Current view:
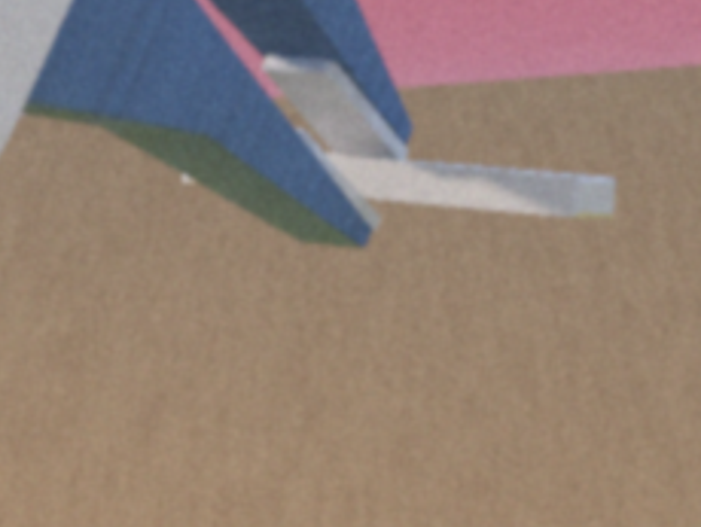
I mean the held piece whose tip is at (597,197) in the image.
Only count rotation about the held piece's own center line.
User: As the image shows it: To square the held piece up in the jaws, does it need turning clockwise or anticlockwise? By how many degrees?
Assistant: 30.6 degrees clockwise

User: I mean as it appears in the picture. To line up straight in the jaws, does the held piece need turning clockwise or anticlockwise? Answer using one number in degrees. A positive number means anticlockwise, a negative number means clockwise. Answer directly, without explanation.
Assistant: -30.6

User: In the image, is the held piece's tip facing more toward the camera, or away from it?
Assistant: Toward
